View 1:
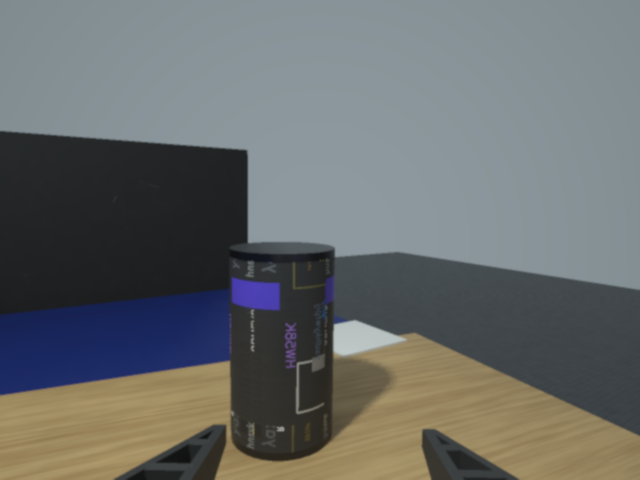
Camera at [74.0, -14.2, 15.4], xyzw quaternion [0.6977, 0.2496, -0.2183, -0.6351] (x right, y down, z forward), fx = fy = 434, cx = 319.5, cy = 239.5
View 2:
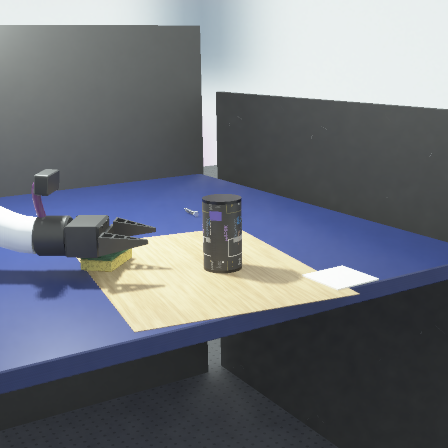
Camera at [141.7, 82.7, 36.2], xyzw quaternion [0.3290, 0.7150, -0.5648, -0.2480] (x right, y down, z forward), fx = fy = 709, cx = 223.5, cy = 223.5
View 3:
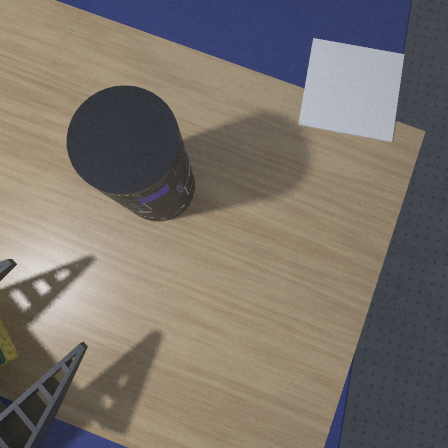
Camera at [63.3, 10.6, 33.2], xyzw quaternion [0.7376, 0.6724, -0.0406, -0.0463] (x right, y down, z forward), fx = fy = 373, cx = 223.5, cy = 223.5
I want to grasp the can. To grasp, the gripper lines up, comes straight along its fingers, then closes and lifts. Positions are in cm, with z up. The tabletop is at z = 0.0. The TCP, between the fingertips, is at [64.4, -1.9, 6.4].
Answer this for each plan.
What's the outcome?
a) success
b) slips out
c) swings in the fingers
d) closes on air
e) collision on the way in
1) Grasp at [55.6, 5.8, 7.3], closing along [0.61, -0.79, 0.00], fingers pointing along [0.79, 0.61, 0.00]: a
